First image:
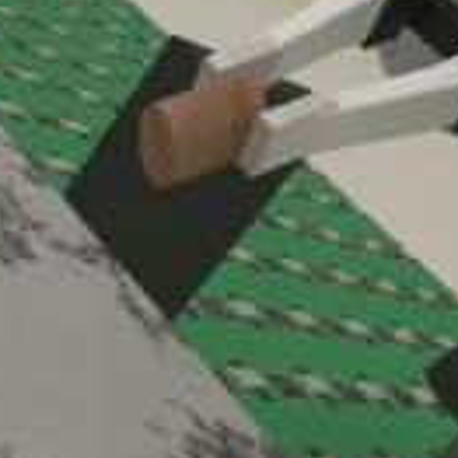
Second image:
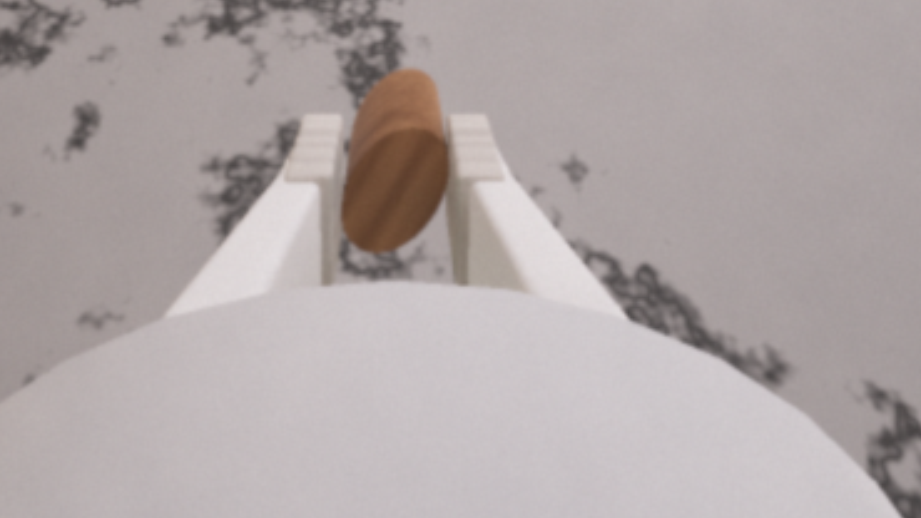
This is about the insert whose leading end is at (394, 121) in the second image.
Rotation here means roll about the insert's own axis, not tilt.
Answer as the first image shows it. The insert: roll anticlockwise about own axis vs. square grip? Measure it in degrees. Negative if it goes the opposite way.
28

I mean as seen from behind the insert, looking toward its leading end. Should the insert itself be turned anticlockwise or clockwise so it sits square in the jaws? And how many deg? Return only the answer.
Anticlockwise, 28°
